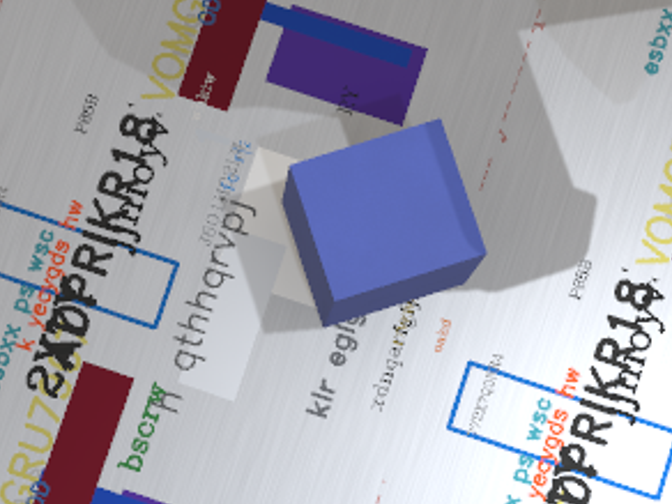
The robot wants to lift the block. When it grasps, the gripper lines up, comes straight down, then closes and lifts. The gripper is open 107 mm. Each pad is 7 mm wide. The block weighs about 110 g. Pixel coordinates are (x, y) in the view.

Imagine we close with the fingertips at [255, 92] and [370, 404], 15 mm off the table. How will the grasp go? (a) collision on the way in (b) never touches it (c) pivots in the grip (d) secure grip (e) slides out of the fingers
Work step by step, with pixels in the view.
Way in: clear.
The fingers overlap it by 40 mm from their tips.
Width at the pads: 43 mm
Once gripped, the pads press on it head-on.
Weight: about 110 g
Center of mass: [380, 226], 23 mm horizontally from the middle of where it's gripped
The pads can hold that.
Answer: d
